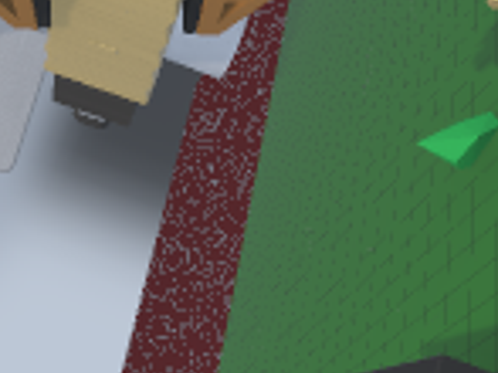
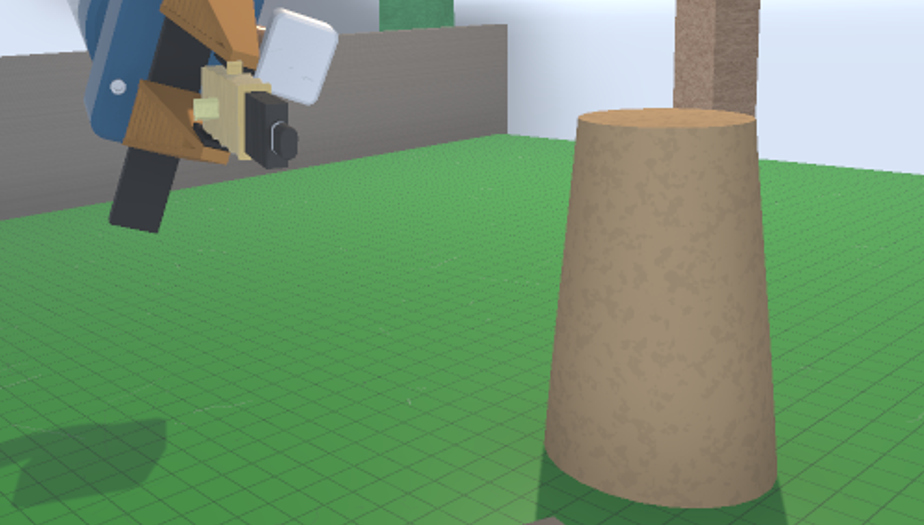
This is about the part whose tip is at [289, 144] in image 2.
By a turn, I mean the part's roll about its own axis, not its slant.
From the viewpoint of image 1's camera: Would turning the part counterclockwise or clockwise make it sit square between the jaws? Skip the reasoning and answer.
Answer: Counterclockwise
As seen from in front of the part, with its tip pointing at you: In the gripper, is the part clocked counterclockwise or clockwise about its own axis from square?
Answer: Counterclockwise
